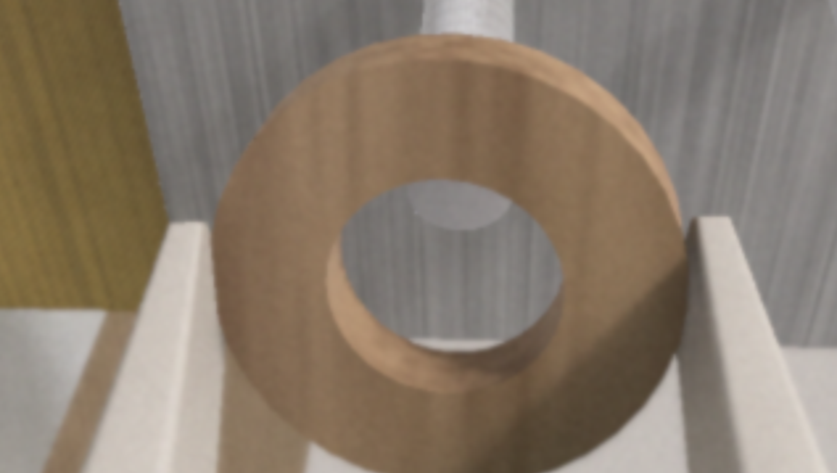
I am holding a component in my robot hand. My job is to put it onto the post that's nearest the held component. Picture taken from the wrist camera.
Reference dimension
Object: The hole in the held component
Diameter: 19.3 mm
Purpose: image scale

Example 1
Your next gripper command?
Swing the component's back end 4° to the right and 19° away from the viewer, pivoting on its leading end. Then guide it straight on.
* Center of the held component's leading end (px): (452, 252)
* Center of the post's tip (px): (460, 192)
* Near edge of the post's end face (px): (462, 152)
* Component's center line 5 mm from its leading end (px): (446, 279)
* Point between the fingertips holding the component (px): (448, 256)
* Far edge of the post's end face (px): (458, 230)
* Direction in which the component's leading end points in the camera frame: [0.11, -0.43, 0.90]
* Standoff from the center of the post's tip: 0.89 cm
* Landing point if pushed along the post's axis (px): (456, 182)
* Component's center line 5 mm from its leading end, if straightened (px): (450, 296)
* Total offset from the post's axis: 0.13 cm
